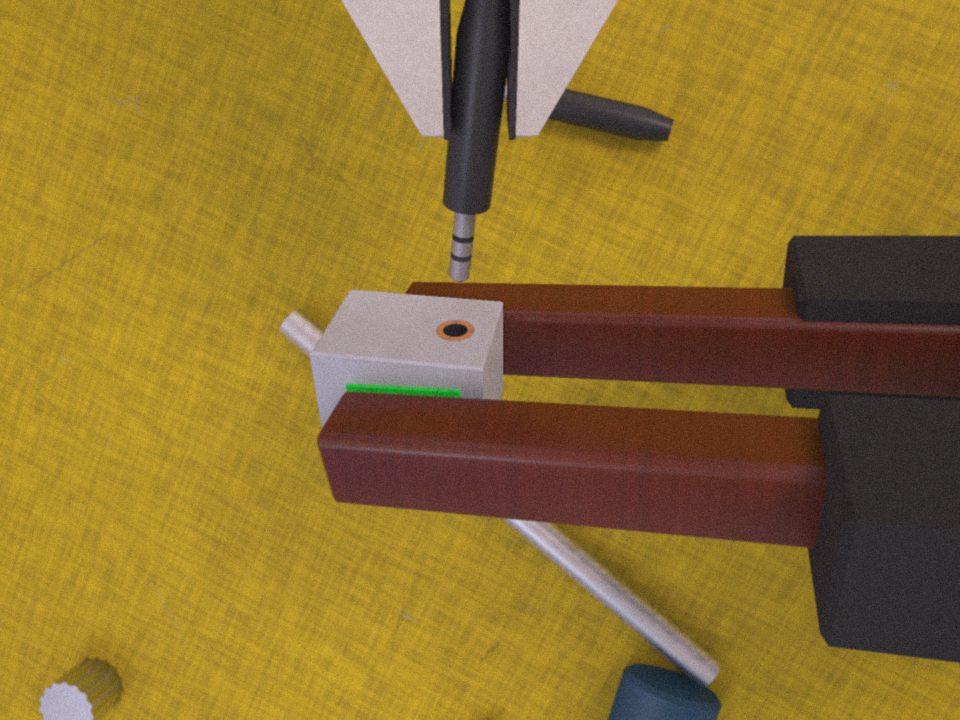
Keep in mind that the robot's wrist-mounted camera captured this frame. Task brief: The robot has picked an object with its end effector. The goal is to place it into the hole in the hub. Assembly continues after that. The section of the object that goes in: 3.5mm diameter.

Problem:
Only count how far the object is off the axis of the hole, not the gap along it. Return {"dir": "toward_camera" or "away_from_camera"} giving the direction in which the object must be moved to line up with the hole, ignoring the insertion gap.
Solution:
{"dir": "toward_camera"}
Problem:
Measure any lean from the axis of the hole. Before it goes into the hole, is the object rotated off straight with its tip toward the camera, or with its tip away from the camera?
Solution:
It's rotated with its tip away from the camera.
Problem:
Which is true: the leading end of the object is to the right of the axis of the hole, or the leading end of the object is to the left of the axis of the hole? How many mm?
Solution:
right, 0.9 mm
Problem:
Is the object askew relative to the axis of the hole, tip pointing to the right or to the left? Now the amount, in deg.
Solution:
left, 7°
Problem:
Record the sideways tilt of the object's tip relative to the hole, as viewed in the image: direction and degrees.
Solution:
Left, 7°
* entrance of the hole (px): [455, 330]
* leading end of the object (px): [458, 277]
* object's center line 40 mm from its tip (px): [484, 31]
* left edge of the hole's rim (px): [442, 330]
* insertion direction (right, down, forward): [0.02, 0.83, 0.56]
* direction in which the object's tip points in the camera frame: [-0.10, 0.78, 0.61]
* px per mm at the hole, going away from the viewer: 3.4
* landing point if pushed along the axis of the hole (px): [459, 299]
